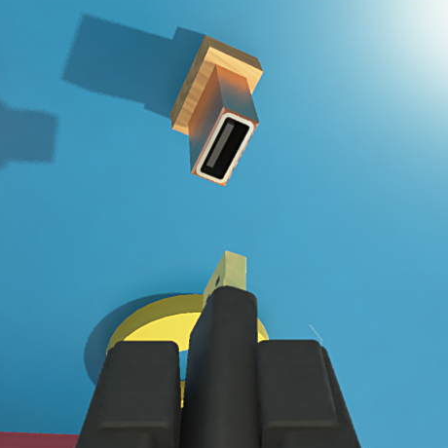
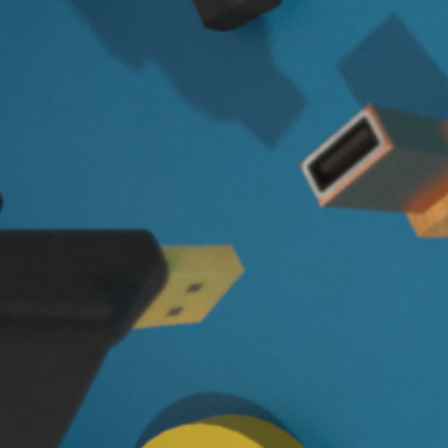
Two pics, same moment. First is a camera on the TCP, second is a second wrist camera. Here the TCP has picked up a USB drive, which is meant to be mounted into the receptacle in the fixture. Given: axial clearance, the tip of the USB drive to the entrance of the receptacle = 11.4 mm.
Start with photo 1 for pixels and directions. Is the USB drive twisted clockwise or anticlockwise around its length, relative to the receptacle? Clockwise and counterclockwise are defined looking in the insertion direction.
anticlockwise
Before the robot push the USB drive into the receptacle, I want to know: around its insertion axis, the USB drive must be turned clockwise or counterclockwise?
Clockwise
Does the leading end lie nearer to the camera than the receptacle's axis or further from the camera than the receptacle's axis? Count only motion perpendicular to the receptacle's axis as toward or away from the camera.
further
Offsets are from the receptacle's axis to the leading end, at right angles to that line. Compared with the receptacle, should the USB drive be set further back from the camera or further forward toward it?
Further forward
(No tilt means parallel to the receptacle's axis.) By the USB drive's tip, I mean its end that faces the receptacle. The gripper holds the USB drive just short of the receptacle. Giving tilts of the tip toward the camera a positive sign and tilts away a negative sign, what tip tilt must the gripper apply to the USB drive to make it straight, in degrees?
-5°
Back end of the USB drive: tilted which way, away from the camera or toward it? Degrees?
Away from the camera, 5°
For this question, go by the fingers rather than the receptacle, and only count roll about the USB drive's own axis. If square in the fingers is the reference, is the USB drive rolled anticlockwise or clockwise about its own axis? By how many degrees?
22° clockwise
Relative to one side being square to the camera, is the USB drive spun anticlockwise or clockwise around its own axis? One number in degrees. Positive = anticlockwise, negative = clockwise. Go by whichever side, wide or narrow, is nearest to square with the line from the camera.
-20
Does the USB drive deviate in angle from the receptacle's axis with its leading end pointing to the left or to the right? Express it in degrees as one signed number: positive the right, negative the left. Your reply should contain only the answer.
6
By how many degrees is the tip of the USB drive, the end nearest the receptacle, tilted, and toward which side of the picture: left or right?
6° to the right
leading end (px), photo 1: x=224, y=274
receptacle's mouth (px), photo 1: x=224, y=149
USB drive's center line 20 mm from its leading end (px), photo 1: x=221, y=350
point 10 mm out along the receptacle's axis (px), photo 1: x=228, y=172
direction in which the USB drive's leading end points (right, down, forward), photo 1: [0.04, -0.65, 0.76]
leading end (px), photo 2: x=216, y=283
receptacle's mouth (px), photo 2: x=343, y=155
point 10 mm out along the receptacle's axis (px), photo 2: x=293, y=147
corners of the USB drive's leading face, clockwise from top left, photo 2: x=232, y=243, x=245, y=270, x=201, y=322, x=188, y=295
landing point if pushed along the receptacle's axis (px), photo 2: x=277, y=281
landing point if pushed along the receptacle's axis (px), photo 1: x=220, y=242
